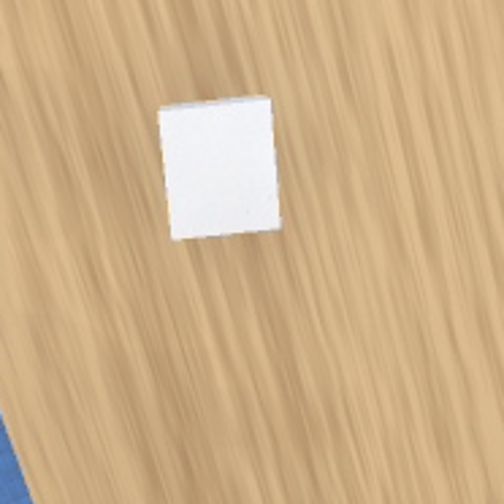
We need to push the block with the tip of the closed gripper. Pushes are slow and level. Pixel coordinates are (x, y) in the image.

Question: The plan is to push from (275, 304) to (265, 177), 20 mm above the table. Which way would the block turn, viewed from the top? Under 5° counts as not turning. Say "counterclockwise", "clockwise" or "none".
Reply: counterclockwise

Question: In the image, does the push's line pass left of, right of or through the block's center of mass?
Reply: Right of it

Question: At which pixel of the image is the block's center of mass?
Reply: (218, 164)

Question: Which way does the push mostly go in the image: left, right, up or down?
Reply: up
